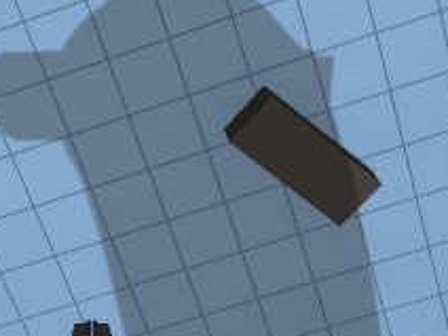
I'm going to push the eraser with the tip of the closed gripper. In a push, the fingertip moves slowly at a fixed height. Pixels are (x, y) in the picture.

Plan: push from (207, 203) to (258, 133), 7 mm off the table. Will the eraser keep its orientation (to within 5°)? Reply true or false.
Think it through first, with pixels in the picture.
In the picture, it goes mostly up.
The center of mass is at (302, 156).
The push's line passes left of the center of mass.
Pushing up, left of the center of mass, turns it clockwise.
Answer: false
